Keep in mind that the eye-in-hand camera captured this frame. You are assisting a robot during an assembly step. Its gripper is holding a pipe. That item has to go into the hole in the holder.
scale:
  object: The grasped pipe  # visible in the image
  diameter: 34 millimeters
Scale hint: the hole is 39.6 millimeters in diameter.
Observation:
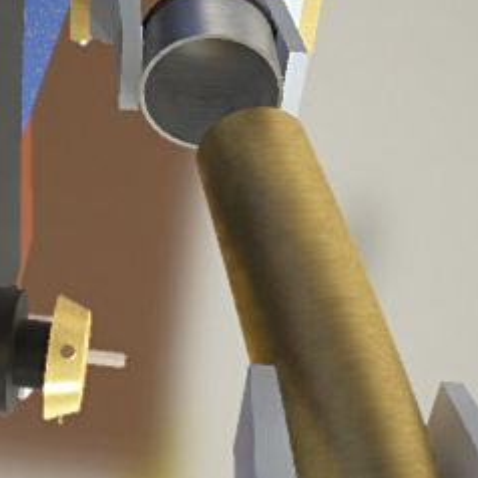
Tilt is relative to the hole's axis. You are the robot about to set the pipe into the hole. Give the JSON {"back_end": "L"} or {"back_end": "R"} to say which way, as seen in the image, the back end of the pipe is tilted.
{"back_end": "R"}
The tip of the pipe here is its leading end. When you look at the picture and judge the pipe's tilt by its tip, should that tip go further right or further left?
The tip should go further right.
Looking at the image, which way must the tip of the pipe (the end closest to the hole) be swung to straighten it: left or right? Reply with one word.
right
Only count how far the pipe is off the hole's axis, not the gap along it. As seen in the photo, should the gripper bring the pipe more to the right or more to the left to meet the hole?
It should bring it more to the left.
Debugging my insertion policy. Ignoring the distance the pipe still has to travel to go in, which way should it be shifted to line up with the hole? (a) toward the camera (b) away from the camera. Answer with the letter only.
a
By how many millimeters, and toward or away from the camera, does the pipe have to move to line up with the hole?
15.0 mm toward the camera.
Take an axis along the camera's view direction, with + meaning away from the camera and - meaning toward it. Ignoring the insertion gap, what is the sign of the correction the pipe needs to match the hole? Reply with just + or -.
-
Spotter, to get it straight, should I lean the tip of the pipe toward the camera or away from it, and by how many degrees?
Away from the camera, 1.9°
